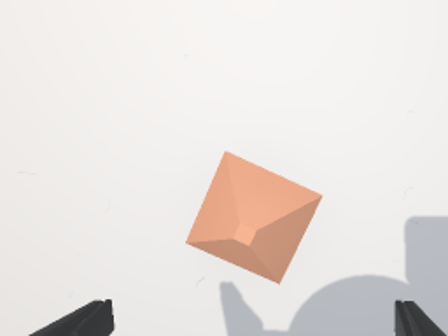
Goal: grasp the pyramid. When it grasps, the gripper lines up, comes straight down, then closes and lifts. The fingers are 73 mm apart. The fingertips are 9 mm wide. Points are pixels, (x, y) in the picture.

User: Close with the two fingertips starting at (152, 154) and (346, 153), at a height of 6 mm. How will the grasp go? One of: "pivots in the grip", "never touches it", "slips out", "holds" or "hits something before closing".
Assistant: never touches it
